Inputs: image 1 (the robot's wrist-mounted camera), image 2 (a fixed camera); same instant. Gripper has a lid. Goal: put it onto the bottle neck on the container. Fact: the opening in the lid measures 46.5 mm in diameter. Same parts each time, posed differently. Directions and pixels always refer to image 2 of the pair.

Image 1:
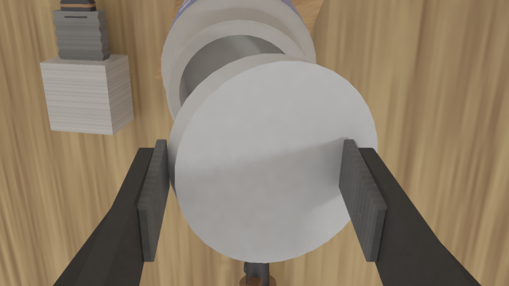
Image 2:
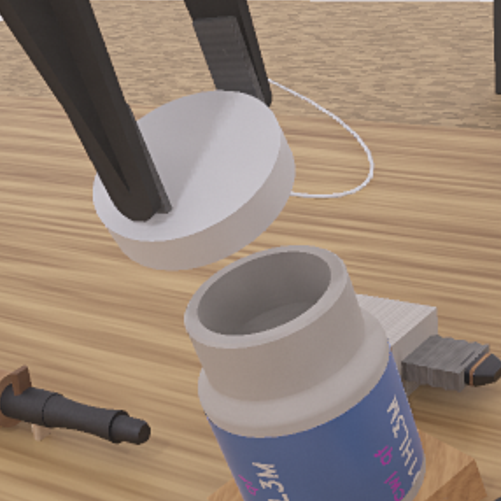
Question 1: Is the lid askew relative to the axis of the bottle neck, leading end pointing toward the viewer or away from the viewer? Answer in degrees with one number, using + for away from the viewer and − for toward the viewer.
16
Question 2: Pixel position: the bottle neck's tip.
(263, 291)

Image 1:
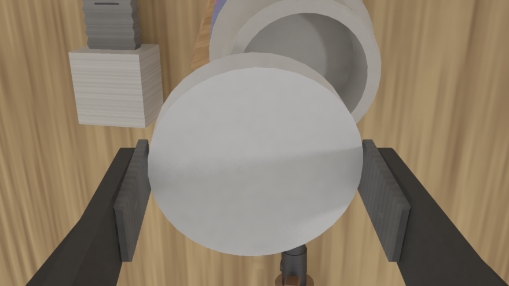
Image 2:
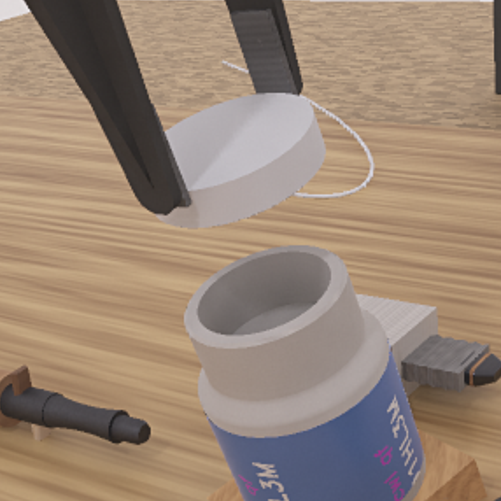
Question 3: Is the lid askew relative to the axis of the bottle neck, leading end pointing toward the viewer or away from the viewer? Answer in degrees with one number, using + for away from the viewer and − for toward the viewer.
1
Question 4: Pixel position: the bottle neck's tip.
(263, 291)

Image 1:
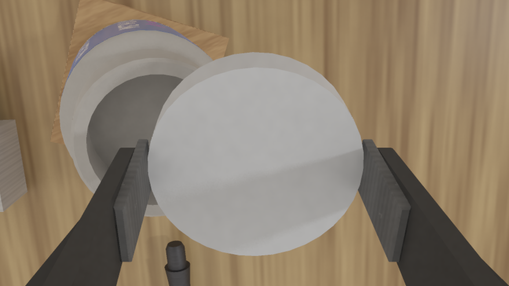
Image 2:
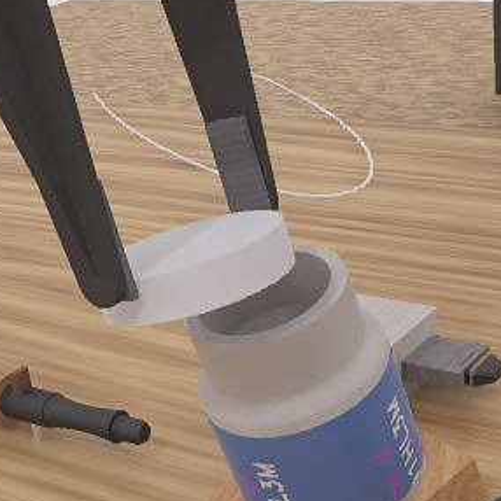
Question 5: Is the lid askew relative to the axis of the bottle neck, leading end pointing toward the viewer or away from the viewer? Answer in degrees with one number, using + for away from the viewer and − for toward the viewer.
-15
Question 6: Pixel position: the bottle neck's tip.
(263, 291)

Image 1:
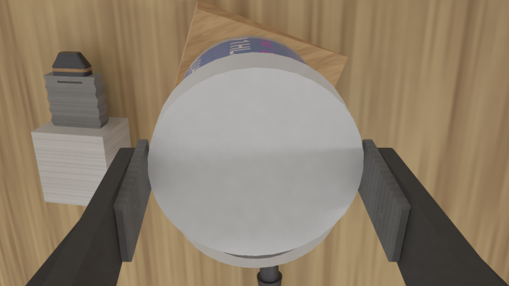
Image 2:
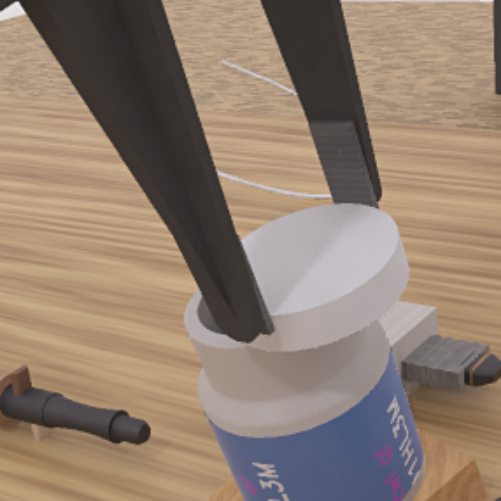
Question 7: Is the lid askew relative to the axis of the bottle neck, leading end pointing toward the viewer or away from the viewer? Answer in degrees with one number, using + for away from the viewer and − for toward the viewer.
0
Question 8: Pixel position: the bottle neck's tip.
(263, 291)

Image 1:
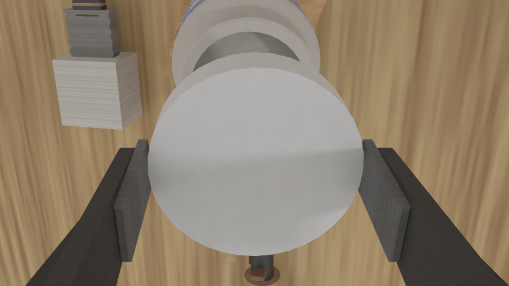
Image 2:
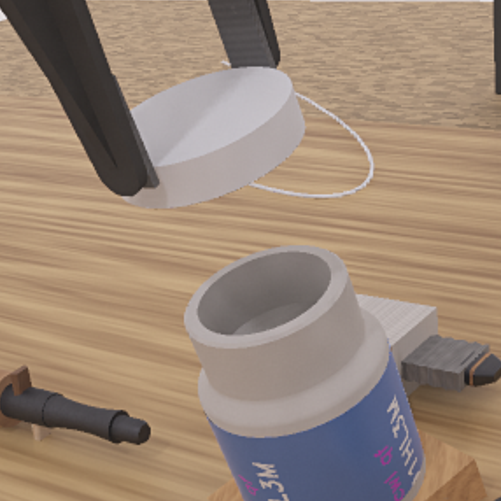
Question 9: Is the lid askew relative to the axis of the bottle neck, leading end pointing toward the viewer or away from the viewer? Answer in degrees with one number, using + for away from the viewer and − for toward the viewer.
0
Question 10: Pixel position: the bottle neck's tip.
(263, 291)
